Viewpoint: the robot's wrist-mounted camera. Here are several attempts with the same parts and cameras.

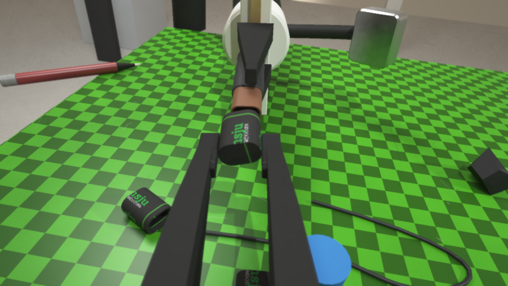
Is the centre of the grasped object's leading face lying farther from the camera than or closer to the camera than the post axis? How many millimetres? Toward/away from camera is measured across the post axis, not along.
closer, 1 mm
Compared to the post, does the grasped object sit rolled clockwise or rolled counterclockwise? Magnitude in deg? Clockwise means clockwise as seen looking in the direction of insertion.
counterclockwise, 13°
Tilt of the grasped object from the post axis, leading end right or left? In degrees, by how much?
left, 2°
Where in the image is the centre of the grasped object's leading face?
[241, 121]
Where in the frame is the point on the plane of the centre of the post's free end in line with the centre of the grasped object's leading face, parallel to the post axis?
[242, 112]
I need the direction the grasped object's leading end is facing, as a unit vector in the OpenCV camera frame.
[0.00, -0.67, 0.74]

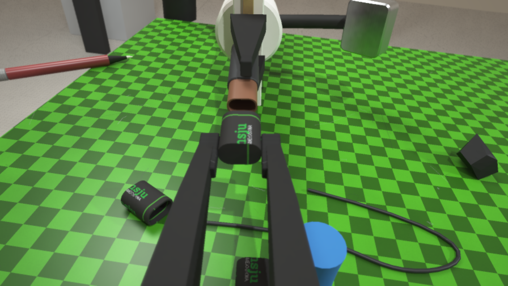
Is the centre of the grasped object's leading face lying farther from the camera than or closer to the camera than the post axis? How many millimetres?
0 mm
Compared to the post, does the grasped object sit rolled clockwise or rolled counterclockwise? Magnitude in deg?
0°
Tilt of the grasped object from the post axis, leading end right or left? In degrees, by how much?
0°
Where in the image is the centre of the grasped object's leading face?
[241, 121]
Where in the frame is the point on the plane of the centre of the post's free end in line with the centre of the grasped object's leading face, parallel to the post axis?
[242, 106]
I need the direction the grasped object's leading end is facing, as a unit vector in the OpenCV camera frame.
[0.00, -0.67, 0.74]

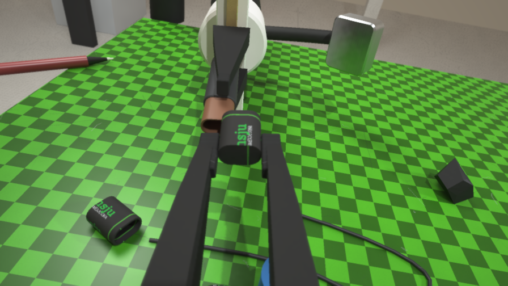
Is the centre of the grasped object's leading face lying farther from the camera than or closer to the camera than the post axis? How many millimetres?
closer, 7 mm
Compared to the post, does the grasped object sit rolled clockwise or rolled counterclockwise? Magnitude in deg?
counterclockwise, 3°
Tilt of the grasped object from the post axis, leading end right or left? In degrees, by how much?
0°
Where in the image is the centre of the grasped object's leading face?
[241, 120]
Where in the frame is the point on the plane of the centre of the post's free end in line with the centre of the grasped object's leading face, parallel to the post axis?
[241, 119]
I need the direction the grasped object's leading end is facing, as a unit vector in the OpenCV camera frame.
[0.00, -0.71, 0.70]

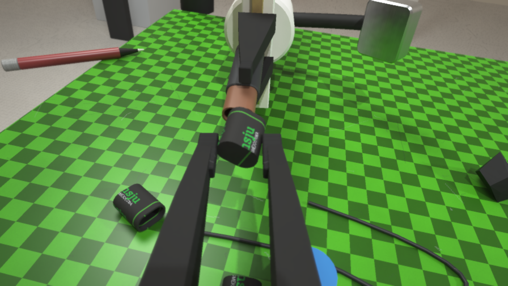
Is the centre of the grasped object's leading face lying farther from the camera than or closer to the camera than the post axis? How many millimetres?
farther, 1 mm
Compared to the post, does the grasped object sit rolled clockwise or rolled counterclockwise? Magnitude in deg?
clockwise, 29°
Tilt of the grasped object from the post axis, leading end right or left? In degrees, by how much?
right, 5°
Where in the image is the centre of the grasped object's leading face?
[247, 120]
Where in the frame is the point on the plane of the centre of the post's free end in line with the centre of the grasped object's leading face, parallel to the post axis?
[247, 118]
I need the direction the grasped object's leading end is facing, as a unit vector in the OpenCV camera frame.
[0.17, -0.71, 0.68]

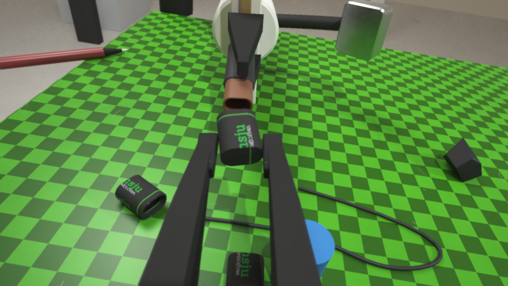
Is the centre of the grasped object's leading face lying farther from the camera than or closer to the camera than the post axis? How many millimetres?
closer, 4 mm
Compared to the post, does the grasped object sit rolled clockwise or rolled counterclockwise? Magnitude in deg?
counterclockwise, 2°
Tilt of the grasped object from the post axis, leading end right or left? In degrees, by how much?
left, 9°
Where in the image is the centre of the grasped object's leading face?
[236, 118]
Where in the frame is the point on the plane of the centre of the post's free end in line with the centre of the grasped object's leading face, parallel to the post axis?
[237, 99]
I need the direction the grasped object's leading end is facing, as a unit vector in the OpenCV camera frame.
[-0.15, -0.77, 0.62]
